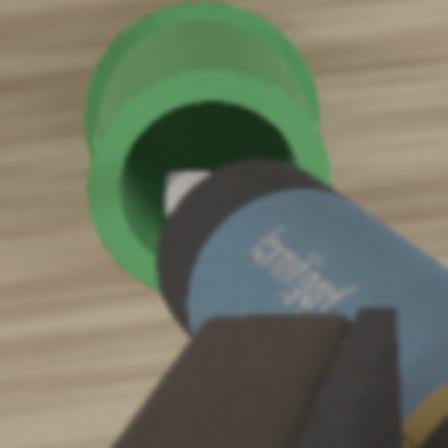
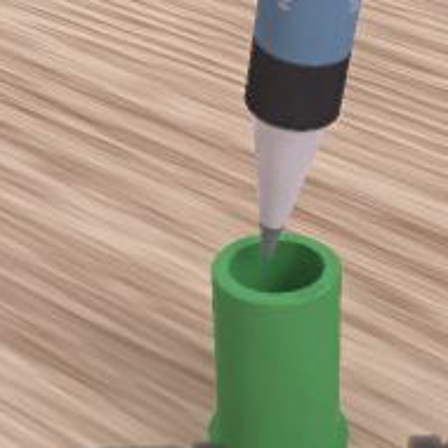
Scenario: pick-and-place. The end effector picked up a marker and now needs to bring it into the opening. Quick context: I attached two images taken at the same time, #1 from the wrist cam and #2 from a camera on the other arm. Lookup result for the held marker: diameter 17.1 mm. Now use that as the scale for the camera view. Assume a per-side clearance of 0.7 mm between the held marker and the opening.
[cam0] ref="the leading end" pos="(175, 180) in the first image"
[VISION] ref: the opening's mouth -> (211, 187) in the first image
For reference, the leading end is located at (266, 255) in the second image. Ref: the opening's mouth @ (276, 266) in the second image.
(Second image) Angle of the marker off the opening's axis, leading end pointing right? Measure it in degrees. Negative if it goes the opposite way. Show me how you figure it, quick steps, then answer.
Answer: Leading end at (266, 255)
50 mm back along its center line: (304, 32)
If it were straight, that would be at (262, 13)
The difference has a component of 40.7 px right
At about 5.82 px/mm, that's 40.7 / 5.82 = 7.0 mm
Its tail end leans asin(7.0 / 50) = 8° that way, so its leading end points left
So: -8
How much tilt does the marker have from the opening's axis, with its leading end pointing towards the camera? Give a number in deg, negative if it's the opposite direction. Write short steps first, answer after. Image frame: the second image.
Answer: If it were straight, the marker would be seen about 57° from end-on
It's seen about 50° from end-on
Its tail end leans 57 - 50 = 7° towards the camera, so its leading end points away from the camera
So: -7
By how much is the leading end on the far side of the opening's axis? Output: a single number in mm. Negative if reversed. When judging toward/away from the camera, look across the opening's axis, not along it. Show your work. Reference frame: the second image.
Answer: The second image: leading end at (266, 255), opening at (276, 266)
The first image: leading end at (175, 180), opening at (211, 187)
Let g be the gap along the axis, d the offset away from the second image's camera, and s the offset to the right in the second image
s ≈ -1.8 mm
In the second image it looks 2.0 mm out along the axis: 0.84 g + 0.55 d = 2.0
In the first image it looks -1.1 mm out along the axis: 0.22 g - 0.73 d - 0.64 s = -1.1
Solving: g = 0.3 mm, d = 3.2 mm
So: 3.2
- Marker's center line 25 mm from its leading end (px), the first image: (229, 231)
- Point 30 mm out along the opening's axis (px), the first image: (219, 259)
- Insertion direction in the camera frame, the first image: [-0.25, -0.16, 0.95]
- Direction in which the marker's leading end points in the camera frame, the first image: [-0.43, -0.14, 0.89]
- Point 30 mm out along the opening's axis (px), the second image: (274, 126)
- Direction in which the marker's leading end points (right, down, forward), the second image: [-0.17, 0.75, 0.64]
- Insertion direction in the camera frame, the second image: [-0.02, 0.83, 0.55]
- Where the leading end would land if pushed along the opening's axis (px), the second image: (266, 256)
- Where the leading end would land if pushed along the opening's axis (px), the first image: (175, 179)
